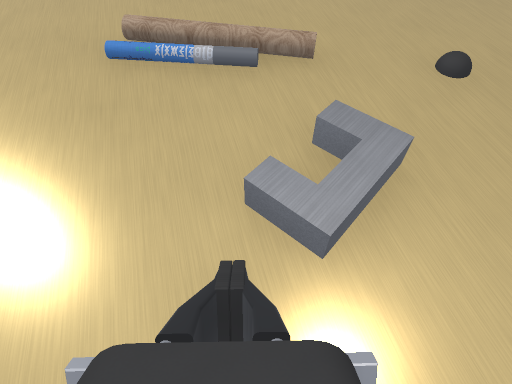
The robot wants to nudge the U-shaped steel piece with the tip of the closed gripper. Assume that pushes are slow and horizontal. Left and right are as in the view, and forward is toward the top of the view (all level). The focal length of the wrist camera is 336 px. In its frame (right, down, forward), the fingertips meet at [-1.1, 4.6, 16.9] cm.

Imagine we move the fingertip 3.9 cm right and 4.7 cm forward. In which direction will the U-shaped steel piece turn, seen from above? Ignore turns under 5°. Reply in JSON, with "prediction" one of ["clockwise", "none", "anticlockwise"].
{"prediction": "none"}
